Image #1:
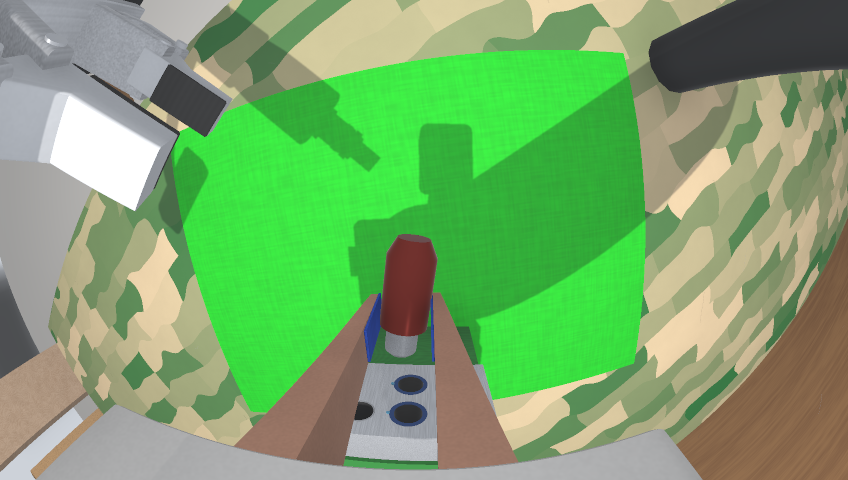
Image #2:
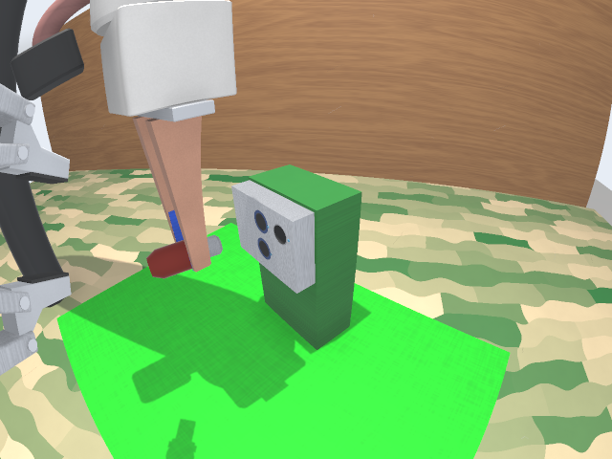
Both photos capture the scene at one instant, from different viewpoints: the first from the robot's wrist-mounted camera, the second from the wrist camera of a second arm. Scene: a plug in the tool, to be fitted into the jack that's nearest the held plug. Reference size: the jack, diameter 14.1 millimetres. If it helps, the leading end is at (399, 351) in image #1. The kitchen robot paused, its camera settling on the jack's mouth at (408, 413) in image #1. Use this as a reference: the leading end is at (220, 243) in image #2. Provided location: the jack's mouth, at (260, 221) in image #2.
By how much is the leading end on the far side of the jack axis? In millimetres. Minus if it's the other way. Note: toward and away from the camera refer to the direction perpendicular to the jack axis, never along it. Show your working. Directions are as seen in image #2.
Image #2: leading end at (220, 243), jack at (260, 221)
Image #1: leading end at (399, 351), jack at (408, 413)
Let g be the gap along the axis, d the offset away from image #2's camera, and s the offset downward in image #2
s ≈ 3.1 mm
In image #2 it looks 31.8 mm out along the axis: 0.9 g + 0.43 d = 31.8
In image #1 it looks -3.2 mm across the axis (right is positive): 0.88 d - 0.48 s = -3.2
Solving: g = 36.3 mm, d = -1.9 mm
Answer: -1.9
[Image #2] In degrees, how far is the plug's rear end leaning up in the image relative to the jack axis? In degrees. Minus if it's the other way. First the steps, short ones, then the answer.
Leading end at (220, 243)
50 mm back along its center line: (151, 266)
If it were straight, that would be at (153, 271)
The difference has a component of 5.4 px up in the image
At about 1.55 px/mm, that's 5.4 / 1.55 = 3.5 mm
Its rear end leans asin(3.5 / 50) = 4° that way, so its leading end points down in the image
Answer: 4
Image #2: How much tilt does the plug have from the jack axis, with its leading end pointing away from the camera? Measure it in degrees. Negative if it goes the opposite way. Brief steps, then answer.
If it were straight, the plug would be seen about 73° from end-on
It's seen about 79° from end-on
Its rear end leans 79 - 73 = 6° away from the camera, so its leading end points toward the camera
Answer: -6
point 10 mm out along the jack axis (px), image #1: (407, 398)
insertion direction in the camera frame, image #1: [-0.01, 0.98, 0.21]
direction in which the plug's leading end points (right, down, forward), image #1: [-0.13, 0.97, 0.21]
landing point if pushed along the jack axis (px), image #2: (263, 225)
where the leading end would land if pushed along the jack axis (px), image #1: (401, 411)
